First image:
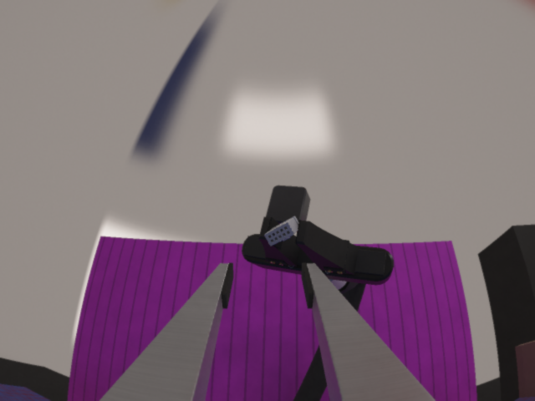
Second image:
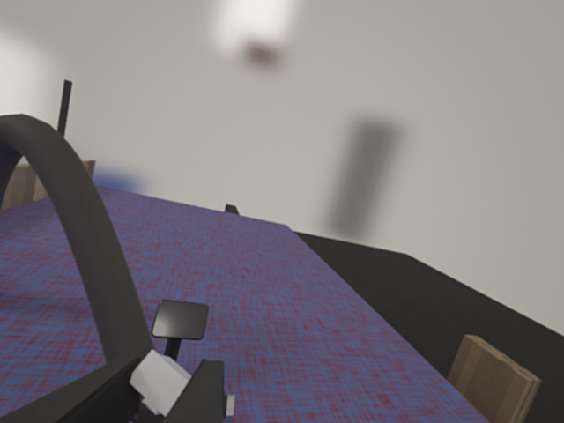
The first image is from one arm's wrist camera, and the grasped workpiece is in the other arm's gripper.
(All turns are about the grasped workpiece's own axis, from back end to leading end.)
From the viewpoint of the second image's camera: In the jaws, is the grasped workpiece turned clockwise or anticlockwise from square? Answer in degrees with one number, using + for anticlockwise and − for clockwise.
-32

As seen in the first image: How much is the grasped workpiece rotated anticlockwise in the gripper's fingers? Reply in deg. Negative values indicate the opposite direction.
32

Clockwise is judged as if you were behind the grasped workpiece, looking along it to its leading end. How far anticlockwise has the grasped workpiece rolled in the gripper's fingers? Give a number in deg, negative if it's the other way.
-32

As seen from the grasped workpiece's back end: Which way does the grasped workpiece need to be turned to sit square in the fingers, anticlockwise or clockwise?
anticlockwise
